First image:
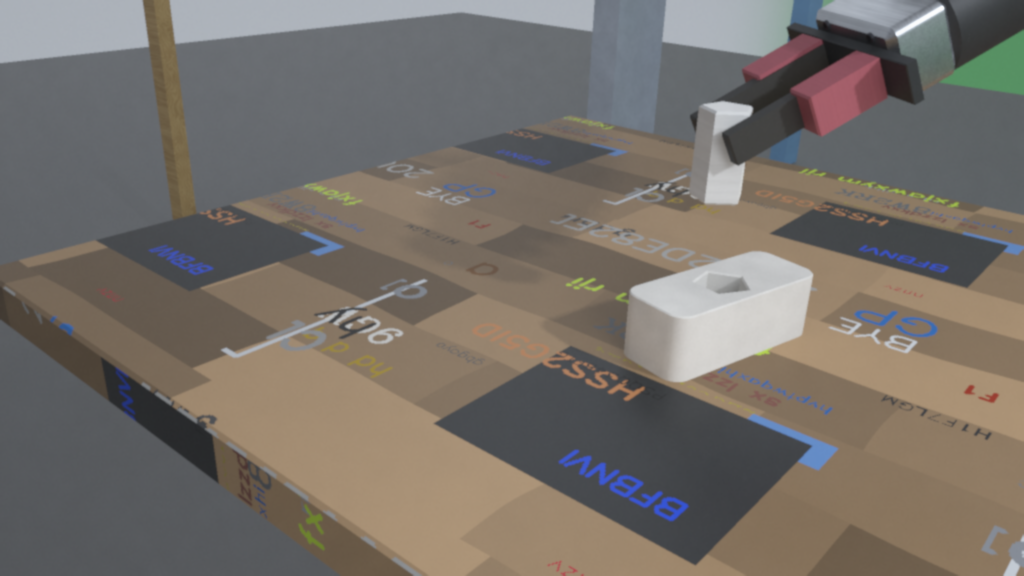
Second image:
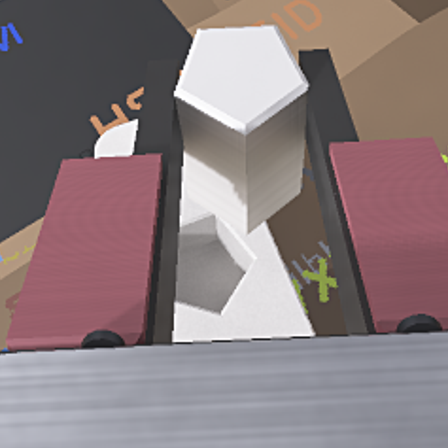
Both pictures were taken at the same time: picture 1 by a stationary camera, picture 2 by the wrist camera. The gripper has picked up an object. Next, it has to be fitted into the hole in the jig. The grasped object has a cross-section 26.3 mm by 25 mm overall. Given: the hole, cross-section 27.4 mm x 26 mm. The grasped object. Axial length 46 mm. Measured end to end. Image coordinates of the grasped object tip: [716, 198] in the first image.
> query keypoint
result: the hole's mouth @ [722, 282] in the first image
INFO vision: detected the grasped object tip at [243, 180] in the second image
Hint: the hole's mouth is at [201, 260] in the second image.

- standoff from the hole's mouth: 41 mm
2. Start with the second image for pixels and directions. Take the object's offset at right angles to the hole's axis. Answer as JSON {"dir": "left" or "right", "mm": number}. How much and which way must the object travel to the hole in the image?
{"dir": "left", "mm": 12}
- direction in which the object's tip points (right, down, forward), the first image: [-0.03, 0.91, 0.41]
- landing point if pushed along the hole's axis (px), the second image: [244, 250]
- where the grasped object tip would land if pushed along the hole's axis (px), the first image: [706, 273]
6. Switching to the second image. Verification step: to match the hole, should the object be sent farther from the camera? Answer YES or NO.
NO
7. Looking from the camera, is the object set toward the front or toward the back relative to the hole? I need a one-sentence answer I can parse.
It is set toward the back.
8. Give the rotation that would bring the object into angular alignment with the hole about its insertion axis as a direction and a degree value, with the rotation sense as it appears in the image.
anticlockwise 18 deg
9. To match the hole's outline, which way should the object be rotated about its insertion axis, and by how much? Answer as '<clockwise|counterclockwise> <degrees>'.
counterclockwise 18
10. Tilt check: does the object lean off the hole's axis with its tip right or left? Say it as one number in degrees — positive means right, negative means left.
0
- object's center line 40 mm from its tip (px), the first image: [726, 120]
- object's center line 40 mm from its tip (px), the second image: [240, 87]
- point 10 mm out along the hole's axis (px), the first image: [724, 264]
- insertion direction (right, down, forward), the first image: [-0.03, 0.91, 0.41]
